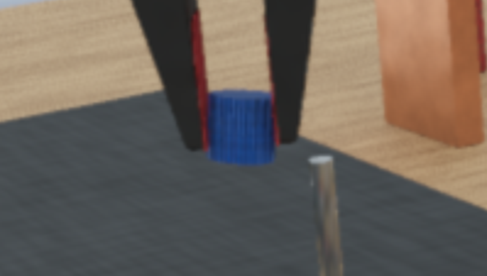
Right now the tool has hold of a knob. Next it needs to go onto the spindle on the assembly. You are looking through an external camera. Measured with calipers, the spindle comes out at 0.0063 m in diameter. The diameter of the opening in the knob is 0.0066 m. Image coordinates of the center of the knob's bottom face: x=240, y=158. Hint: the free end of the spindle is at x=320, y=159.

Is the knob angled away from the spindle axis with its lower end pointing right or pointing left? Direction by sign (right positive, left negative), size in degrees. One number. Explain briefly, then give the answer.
Lower end at x=240, y=158
10 mm back along its center line: x=242, y=122
If it were straight, that would be at x=236, y=123
The difference has a component of 5.6 px right
At about 3.71 px/mm, that's 5.6 / 3.71 = 1.5 mm
Its upper end leans asin(1.5 / 10) = 9° that way, so its lower end points left
So: -9
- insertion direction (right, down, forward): [0.11, 0.95, 0.28]
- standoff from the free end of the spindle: 2.1 mm
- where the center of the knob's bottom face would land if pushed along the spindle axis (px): x=241, y=166
